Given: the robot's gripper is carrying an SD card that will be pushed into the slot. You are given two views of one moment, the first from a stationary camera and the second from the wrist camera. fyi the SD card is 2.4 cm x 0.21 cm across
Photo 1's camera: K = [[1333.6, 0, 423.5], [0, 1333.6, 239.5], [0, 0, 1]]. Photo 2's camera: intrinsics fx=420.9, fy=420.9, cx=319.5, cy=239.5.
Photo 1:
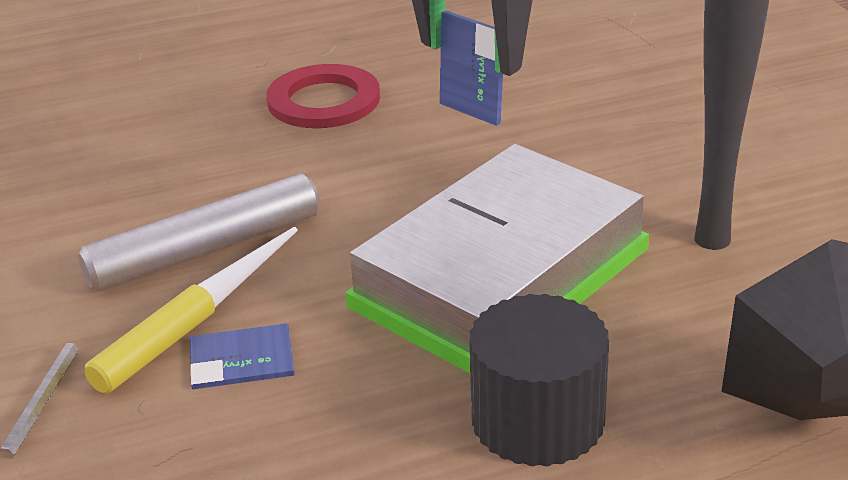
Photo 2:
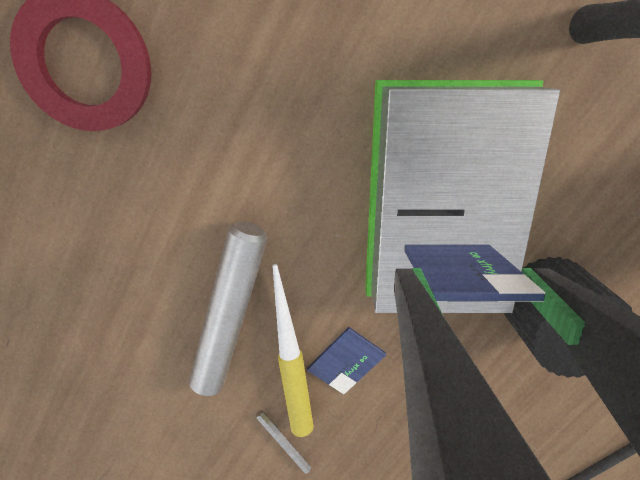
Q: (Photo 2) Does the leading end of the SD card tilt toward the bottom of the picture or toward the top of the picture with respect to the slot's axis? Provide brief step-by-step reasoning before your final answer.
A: Leading end at (446, 247)
30 mm back along its center line: (485, 293)
If it were straight, that would be at (484, 304)
The difference has a component of 10.7 px toward the top of the picture
At about 4.0 px/mm, that's 10.7 / 4.0 = 2.7 mm
Its back end leans asin(2.7 / 30) = 5° that way, so its leading end points toward the bottom of the picture
Final answer: Down

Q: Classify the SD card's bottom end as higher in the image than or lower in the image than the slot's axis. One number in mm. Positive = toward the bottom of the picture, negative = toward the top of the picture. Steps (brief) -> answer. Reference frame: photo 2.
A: Leading end at (446, 247), slot at (430, 212)
Gap along the axis ≈ 35.1 mm
Pushed straight in, it lands at (419, 207)
Its miss has a component of 5.4 px toward the top of the picture
Scale that way ≈ 2.62 px/mm
Offset = 5.4 / 2.62 = 2.1 mm
Final answer: -2.1

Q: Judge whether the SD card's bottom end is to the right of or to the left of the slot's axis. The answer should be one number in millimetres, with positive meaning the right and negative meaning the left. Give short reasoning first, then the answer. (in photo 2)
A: Leading end at (446, 247), slot at (430, 212)
Gap along the axis ≈ 35.1 mm
Pushed straight in, it lands at (419, 207)
Its miss has a component of 11.6 px to the left
Scale that way ≈ 2.75 px/mm
Offset = 11.6 / 2.75 = 4.2 mm
Final answer: -4.2
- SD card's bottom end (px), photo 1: (469, 114)
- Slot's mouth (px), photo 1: (477, 211)
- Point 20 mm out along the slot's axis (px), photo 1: (476, 160)
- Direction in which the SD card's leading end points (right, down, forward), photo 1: [-0.02, 0.86, 0.52]
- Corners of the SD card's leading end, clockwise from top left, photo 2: (404, 244), (489, 244), (488, 251), (404, 251)
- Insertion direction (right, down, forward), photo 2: [0.00, -0.40, 0.92]
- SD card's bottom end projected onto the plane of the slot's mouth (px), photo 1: (471, 204)

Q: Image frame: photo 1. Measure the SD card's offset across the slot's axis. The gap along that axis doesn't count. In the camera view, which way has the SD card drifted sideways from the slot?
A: To the left

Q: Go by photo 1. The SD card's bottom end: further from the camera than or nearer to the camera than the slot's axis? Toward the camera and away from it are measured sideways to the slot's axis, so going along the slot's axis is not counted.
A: Further

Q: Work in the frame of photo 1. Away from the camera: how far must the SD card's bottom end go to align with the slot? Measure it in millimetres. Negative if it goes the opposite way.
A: -4.3
